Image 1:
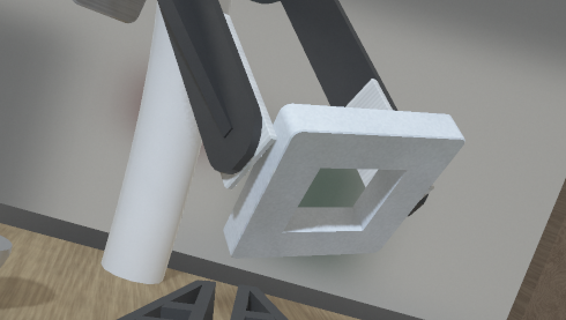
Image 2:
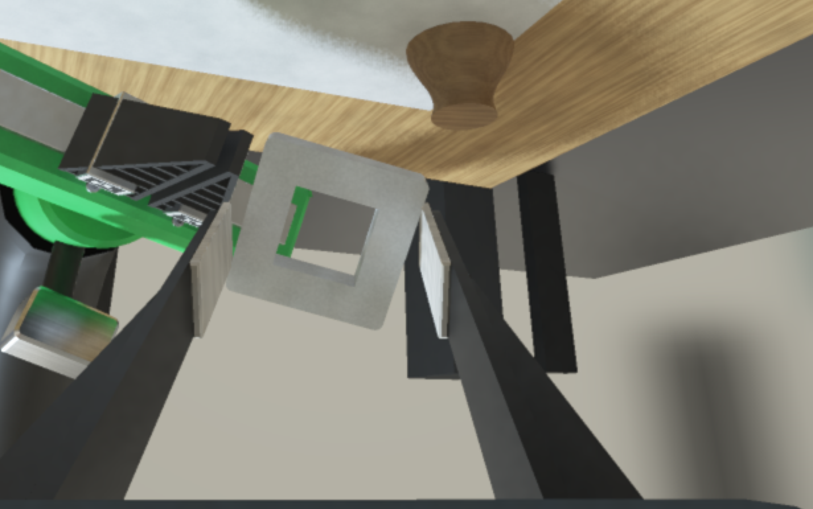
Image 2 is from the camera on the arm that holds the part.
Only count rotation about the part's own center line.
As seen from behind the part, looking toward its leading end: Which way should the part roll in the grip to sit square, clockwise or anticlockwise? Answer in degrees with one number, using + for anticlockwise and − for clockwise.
16.5

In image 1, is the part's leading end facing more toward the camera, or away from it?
Toward

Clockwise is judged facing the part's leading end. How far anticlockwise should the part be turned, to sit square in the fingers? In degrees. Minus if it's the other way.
-16.5

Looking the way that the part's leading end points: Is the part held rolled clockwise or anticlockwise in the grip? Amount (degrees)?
Clockwise, 16.5°
